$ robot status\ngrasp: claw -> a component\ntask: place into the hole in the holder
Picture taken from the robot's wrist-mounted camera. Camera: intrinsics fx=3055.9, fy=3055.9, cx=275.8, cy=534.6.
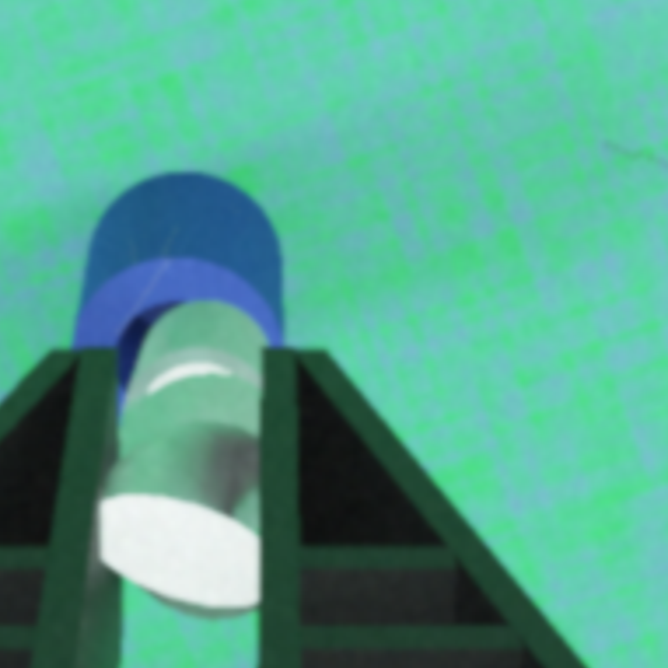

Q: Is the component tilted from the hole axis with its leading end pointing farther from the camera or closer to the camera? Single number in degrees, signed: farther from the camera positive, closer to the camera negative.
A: +13
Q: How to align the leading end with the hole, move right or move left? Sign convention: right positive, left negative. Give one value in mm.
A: -2.2
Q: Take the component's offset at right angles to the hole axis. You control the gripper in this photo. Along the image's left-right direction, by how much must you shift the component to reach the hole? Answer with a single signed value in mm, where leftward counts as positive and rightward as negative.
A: +2.2 mm
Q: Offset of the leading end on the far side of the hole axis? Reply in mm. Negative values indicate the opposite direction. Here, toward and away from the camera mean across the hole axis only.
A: -4.1
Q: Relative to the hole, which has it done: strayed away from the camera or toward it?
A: toward
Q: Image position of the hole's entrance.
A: (177, 361)
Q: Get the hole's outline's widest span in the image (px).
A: 127 px
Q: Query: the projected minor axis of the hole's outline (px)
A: 119 px
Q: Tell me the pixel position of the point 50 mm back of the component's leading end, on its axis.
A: (195, 454)
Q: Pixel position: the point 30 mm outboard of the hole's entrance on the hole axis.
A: (165, 505)
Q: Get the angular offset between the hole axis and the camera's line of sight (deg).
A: 19 deg
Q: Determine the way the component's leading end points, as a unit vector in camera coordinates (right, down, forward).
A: [-0.01, -0.16, 0.99]
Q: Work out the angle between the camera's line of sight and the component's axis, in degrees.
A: 6 deg
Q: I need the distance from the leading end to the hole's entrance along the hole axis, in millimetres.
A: 12.3 mm
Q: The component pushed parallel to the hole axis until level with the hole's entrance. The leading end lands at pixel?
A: (209, 311)
